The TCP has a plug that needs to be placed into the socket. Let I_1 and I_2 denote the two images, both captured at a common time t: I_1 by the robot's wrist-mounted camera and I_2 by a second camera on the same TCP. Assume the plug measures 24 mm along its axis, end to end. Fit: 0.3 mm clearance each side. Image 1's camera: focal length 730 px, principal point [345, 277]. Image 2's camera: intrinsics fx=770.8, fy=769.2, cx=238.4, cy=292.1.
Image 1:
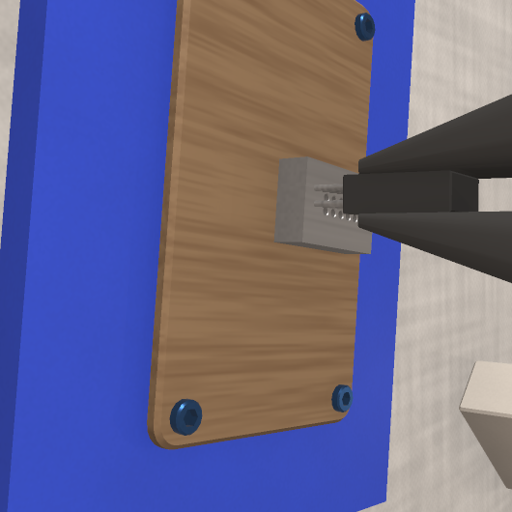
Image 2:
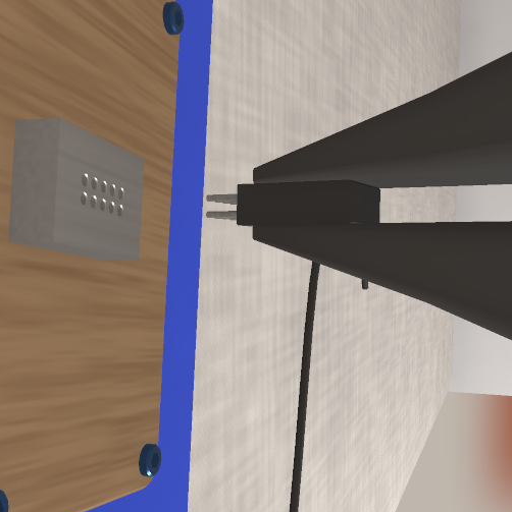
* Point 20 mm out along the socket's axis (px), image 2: [236, 193]
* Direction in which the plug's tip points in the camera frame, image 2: [-0.89, -0.03, 0.46]
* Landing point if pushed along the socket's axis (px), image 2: [161, 209]
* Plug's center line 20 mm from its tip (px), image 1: [443, 194]
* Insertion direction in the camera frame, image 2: [-0.94, -0.03, 0.34]

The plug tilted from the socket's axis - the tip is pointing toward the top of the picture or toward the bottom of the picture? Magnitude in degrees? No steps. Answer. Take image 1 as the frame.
Up, 0.8°

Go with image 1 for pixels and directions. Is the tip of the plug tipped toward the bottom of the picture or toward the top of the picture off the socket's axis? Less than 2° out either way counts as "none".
none
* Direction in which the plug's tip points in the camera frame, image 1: [-0.89, -0.03, 0.46]
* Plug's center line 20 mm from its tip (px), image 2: [342, 205]
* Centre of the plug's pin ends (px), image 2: [223, 208]
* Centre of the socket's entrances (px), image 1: [341, 208]

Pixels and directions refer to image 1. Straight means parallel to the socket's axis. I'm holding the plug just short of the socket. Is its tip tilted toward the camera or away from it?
Toward the camera.

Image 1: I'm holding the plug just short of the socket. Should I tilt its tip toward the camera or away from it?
Away from the camera.
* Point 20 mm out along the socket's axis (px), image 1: [431, 205]
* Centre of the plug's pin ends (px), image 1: [330, 197]
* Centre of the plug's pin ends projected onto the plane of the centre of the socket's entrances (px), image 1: [280, 199]

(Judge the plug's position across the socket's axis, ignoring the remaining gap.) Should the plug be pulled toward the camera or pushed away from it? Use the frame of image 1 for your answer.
pushed

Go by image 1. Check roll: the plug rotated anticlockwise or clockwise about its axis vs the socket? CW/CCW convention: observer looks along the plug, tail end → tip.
Anticlockwise

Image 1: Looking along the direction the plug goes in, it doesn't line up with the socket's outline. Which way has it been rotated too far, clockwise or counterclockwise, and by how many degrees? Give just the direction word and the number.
counterclockwise 5.7
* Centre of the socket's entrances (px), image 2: [103, 196]

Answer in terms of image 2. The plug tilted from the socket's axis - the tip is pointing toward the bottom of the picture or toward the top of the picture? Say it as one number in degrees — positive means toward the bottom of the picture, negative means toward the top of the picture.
0.8

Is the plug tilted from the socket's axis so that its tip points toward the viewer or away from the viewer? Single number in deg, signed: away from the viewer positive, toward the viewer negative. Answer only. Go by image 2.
7.3

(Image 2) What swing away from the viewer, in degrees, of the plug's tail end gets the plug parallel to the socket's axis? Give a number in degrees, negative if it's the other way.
7.3
